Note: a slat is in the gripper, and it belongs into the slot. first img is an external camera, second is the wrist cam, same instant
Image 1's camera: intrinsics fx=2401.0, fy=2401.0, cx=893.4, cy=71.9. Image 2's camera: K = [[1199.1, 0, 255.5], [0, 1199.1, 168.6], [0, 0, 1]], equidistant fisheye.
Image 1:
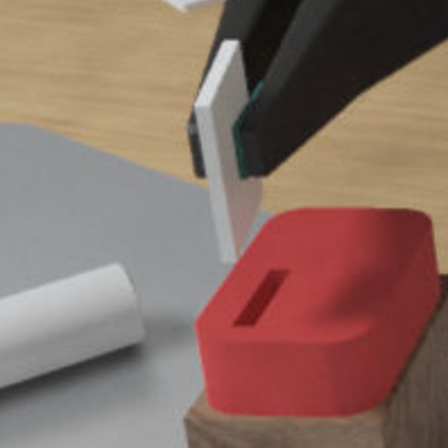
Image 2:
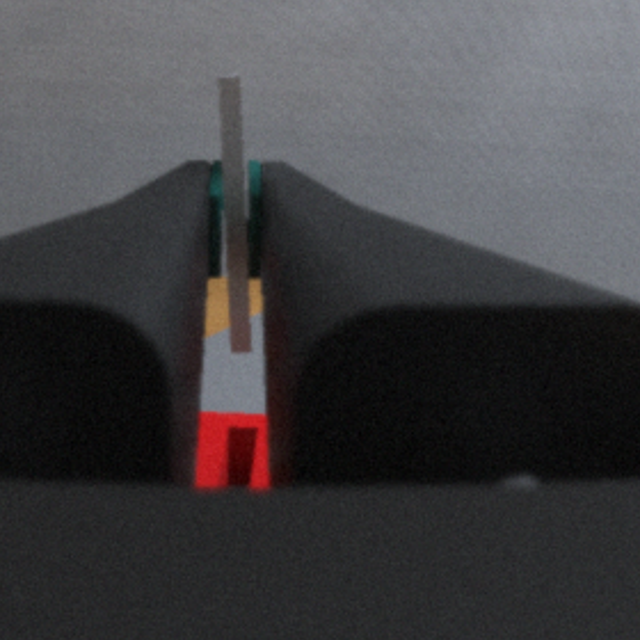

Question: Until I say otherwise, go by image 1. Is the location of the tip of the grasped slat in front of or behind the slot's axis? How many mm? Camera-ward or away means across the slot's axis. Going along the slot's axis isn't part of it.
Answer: 3.6 mm in front

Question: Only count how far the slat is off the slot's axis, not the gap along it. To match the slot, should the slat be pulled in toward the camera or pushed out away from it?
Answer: Pushed out

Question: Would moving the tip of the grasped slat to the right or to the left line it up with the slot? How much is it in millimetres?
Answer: 1.6 mm right

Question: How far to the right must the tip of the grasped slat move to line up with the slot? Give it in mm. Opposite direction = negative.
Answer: 1.6

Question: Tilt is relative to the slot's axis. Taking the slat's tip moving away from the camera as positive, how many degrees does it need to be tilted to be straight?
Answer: -11°

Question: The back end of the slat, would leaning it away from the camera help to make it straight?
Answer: Yes

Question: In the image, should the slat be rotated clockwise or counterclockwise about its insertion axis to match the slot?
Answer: clockwise
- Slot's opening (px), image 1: (262, 297)
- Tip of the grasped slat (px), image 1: (243, 228)
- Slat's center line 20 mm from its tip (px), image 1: (230, 153)
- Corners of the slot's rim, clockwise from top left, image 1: (270, 269), (292, 269), (253, 327), (231, 326)
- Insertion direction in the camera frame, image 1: [0.03, 0.91, 0.41]
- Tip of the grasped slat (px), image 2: (241, 339)
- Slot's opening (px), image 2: (237, 459)
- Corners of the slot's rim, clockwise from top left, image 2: (228, 426), (258, 427), (248, 497), (215, 496)
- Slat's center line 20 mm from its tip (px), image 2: (235, 212)
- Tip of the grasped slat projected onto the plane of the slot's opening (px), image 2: (240, 449)
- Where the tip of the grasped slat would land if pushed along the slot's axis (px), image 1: (255, 306)
